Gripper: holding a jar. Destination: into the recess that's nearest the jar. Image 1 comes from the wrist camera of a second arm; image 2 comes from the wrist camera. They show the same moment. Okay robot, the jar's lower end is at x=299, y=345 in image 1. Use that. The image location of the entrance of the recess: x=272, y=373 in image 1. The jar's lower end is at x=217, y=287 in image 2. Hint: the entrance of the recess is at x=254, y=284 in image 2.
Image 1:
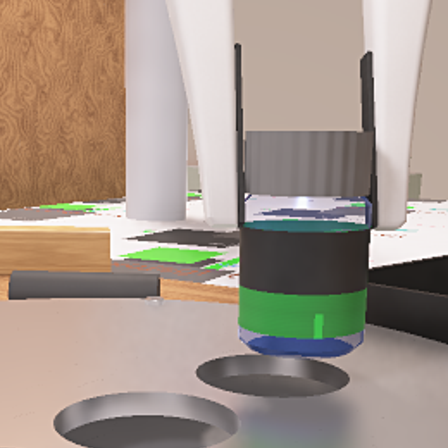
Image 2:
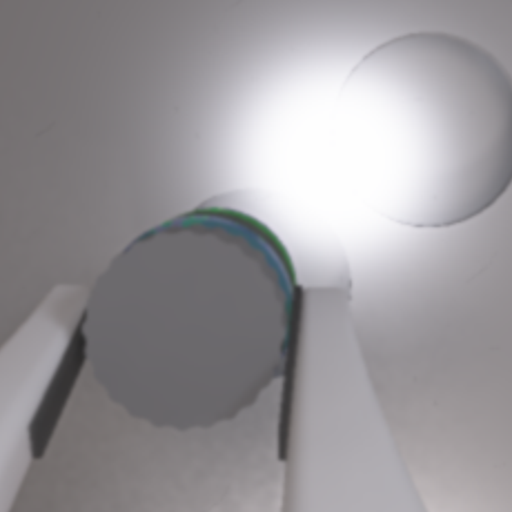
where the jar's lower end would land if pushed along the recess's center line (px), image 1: x=298, y=373
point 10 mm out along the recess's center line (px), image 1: x=274, y=328
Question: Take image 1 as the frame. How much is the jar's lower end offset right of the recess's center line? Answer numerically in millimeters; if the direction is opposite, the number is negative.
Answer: +6
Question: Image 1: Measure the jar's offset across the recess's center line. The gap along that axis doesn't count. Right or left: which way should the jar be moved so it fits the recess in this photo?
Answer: left
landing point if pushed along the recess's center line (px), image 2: x=221, y=282
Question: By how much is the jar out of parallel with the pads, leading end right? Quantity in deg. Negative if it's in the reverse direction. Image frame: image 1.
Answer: +1
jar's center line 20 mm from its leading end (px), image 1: x=303, y=252
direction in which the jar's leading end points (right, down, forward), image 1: [-0.01, 0.96, 0.28]
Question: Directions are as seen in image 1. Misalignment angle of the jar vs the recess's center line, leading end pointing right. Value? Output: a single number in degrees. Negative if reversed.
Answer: +1
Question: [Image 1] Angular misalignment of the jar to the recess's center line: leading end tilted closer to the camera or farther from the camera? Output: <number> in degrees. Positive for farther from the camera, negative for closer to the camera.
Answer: 0
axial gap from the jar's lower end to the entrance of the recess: 6 mm
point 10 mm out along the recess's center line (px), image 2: x=250, y=291
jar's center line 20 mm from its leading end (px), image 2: x=204, y=304
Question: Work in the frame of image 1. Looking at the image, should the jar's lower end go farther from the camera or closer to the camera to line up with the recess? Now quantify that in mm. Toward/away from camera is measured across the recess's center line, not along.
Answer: 1 mm closer
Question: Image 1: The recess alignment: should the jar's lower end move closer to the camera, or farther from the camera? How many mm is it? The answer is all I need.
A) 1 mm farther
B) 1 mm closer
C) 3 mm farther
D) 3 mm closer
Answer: B
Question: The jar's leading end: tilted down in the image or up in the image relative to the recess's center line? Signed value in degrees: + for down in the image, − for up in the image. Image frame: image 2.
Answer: -1
